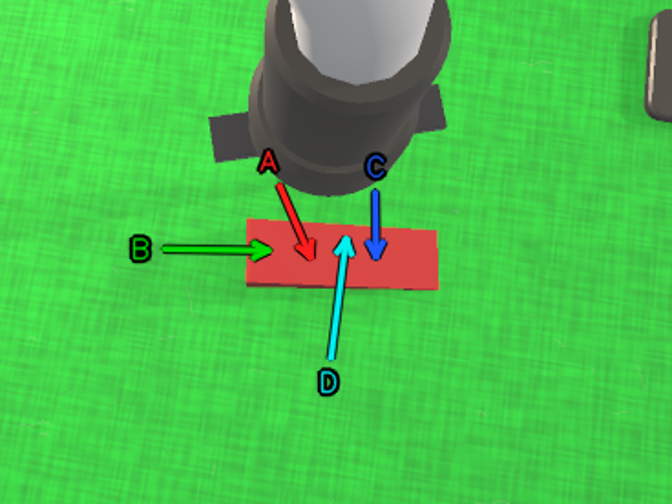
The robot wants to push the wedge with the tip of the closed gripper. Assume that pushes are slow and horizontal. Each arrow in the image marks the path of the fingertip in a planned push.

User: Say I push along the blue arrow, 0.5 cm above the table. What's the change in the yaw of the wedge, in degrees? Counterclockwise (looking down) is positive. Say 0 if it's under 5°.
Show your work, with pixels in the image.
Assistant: The push goes from (375, 192) to (376, 256).
In the image, it goes mostly down.
The center of mass is at (316, 256).
The push's line passes right of the center of mass.
Pushing down, right of the center of mass, turns it clockwise.
Answer: -20
